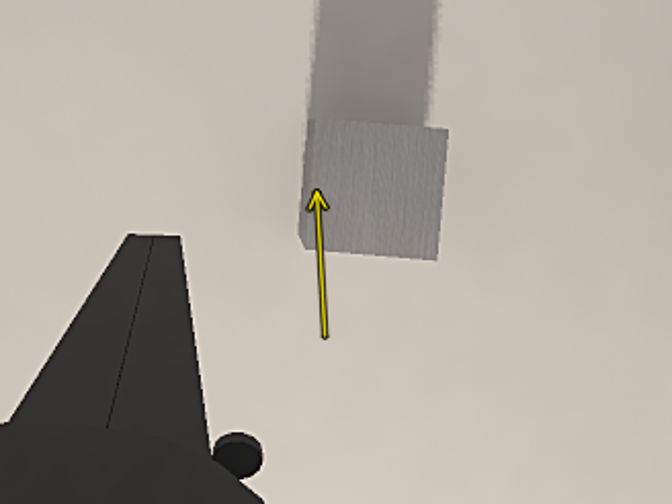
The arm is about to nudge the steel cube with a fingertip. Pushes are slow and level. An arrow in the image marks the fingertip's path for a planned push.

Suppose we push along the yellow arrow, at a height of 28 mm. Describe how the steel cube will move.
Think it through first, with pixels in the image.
The push goes from (324, 336) to (316, 192).
In the image, it goes mostly up.
The center of mass is at (367, 185). Projected to the push's height, it's at (371, 187).
The push's line passes left of the center of mass.
Pushing up, left of the center of mass, turns it clockwise.
Answer: It slides, and turns clockwise by about 30° (seen from above).
